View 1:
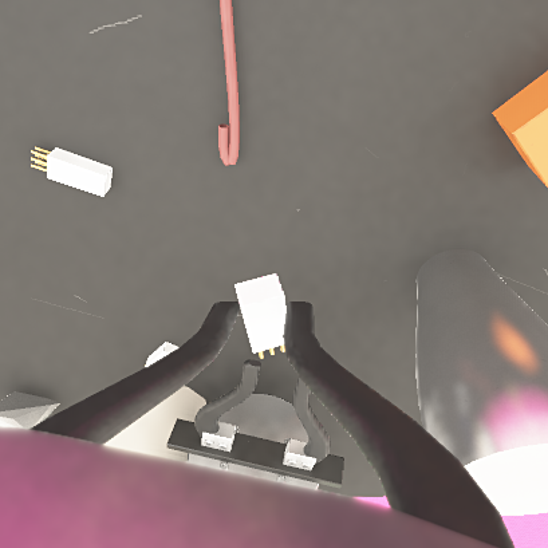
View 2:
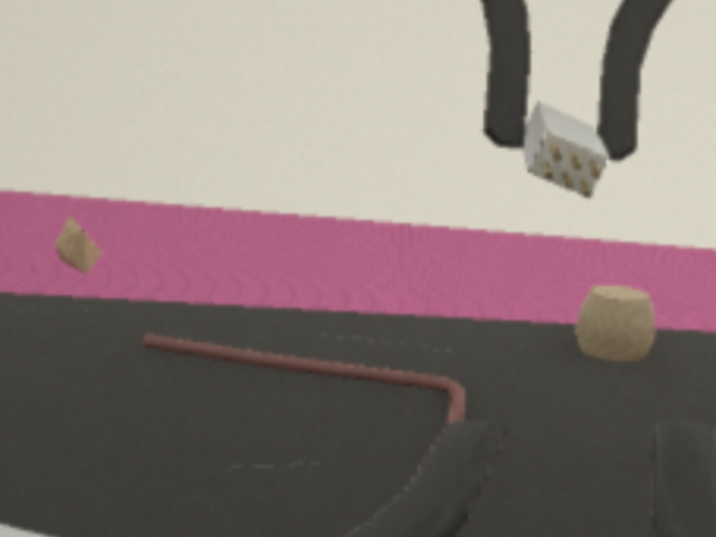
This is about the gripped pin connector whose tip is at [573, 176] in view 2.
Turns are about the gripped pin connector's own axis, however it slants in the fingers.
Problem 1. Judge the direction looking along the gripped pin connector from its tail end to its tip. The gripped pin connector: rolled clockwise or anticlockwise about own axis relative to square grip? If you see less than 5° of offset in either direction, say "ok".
Anticlockwise
